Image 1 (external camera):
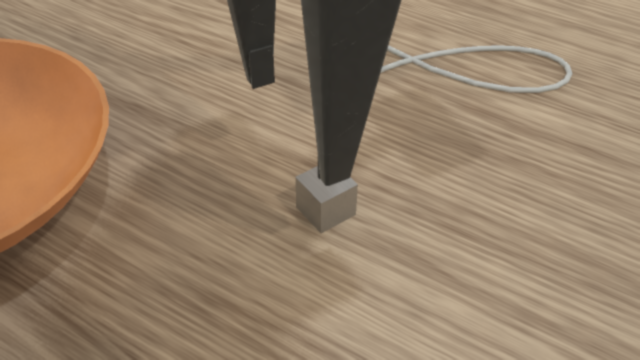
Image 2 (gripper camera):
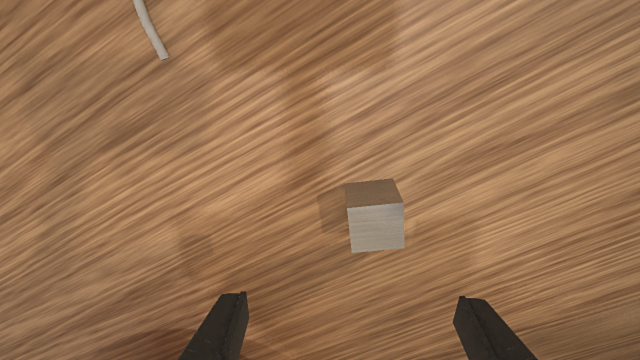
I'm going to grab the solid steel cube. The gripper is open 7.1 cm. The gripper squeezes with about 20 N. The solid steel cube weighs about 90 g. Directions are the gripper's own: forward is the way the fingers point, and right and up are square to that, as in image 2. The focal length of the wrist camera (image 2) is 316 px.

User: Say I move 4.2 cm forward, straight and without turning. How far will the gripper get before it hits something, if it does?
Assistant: All the way

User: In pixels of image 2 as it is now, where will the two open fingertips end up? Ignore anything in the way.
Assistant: [268, 232] and [421, 235]

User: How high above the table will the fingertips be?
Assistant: 1.1 cm
